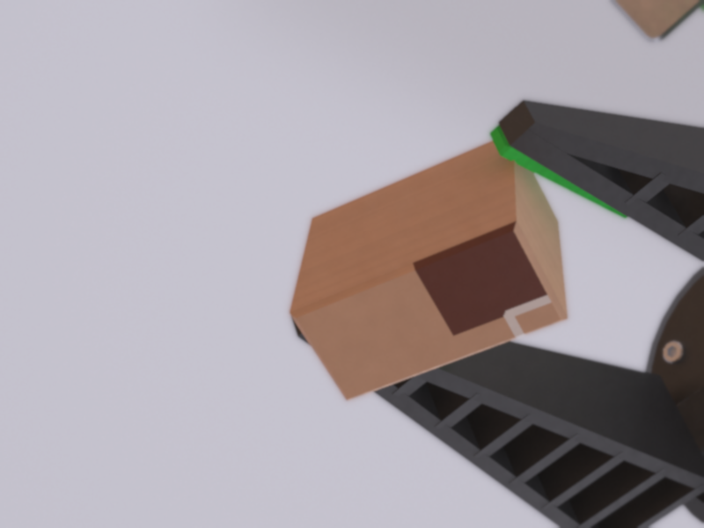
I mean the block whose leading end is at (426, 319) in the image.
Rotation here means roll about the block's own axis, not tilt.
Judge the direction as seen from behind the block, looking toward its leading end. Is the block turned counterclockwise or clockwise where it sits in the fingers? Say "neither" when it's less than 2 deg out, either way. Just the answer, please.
counterclockwise
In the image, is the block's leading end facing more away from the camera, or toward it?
toward
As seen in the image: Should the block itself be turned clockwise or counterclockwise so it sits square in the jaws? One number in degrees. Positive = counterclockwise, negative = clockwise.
20
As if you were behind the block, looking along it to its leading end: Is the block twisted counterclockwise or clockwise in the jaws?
counterclockwise
